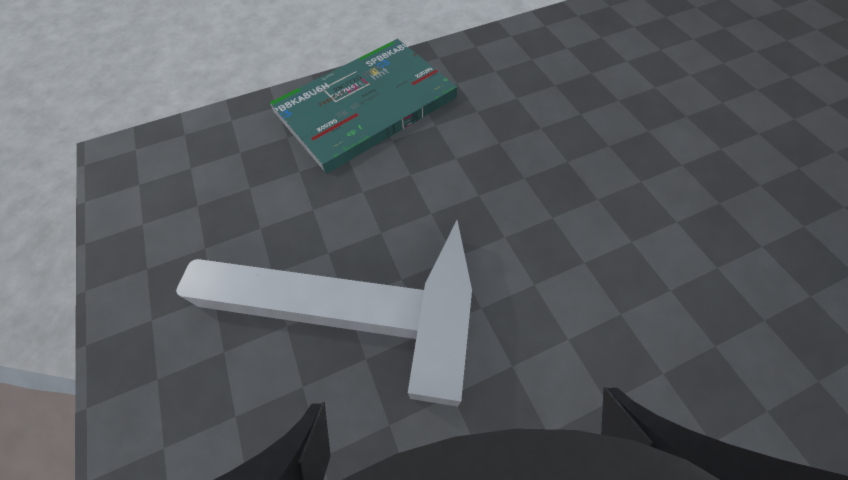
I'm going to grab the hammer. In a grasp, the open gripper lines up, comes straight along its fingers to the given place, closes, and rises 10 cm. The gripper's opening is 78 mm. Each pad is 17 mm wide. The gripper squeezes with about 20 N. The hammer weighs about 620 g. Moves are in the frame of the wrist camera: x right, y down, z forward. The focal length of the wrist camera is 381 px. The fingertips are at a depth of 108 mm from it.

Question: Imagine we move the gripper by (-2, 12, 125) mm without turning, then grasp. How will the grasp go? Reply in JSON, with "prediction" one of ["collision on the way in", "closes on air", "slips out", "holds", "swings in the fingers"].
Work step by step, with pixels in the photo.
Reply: Open fingertips: (376, 347) and (503, 340)
Their height above the table: 11 mm
Way in: clear.
The fingers overlap it by 30 mm from their tips.
Width at the pads: 34 mm
Once gripped, the pads press on it head-on.
Weight: about 620 g
Center of mass: (431, 320)
The pads can hold that.
Answer: {"prediction": "holds"}

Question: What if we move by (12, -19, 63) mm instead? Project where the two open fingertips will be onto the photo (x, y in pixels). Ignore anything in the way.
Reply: (389, 316) and (563, 307)

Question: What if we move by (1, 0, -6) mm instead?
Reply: (324, 440) and (615, 424)

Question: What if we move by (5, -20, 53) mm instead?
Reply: (371, 319) and (554, 309)
